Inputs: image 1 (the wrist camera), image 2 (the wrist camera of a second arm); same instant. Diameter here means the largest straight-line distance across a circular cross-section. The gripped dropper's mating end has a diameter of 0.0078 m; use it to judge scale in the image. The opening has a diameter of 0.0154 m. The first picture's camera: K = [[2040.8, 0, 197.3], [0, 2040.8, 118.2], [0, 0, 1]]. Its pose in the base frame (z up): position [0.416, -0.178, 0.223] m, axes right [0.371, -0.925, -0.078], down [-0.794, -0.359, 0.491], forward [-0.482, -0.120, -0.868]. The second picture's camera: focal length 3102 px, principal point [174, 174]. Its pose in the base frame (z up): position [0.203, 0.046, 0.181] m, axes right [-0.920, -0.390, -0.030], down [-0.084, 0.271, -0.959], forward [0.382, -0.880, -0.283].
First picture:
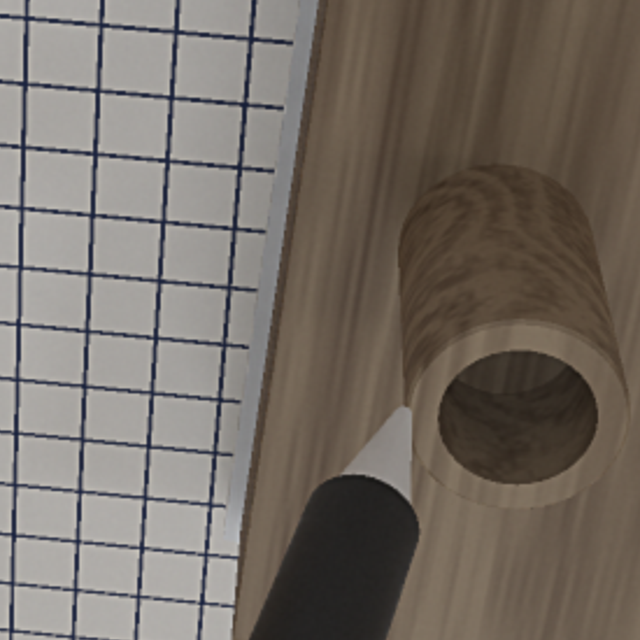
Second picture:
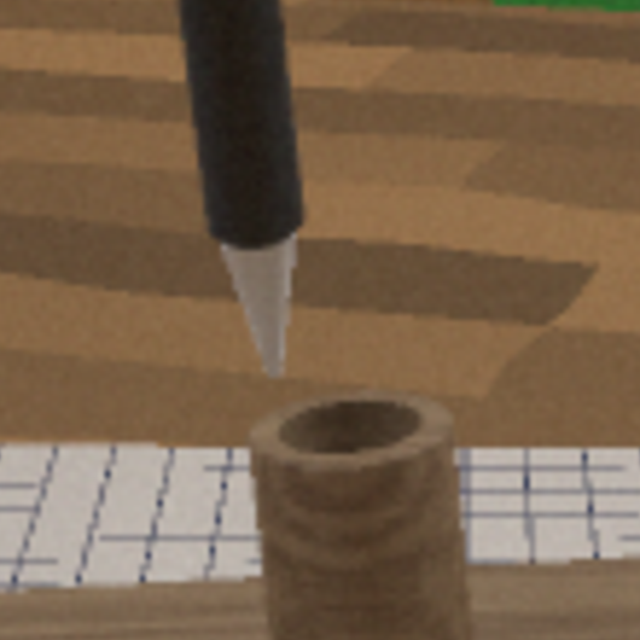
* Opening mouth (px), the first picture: [517, 418]
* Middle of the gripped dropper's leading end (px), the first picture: [403, 413]
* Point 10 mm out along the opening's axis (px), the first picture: [525, 477]
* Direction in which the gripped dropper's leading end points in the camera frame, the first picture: [0.29, -0.40, 0.87]
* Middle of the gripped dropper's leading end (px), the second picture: [274, 373]
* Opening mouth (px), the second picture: [350, 426]
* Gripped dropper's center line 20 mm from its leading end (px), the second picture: [253, 200]
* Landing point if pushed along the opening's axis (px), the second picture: [285, 473]
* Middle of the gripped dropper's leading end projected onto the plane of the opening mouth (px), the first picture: [401, 351]
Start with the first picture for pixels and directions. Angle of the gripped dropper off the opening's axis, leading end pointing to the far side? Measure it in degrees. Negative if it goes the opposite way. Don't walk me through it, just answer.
2
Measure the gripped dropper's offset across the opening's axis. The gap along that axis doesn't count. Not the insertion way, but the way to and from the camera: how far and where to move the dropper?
8.5 mm farther from the camera
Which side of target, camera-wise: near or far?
Near.
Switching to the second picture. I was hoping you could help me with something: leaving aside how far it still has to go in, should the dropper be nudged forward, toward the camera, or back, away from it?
back
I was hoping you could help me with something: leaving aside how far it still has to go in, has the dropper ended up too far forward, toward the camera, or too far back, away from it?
forward
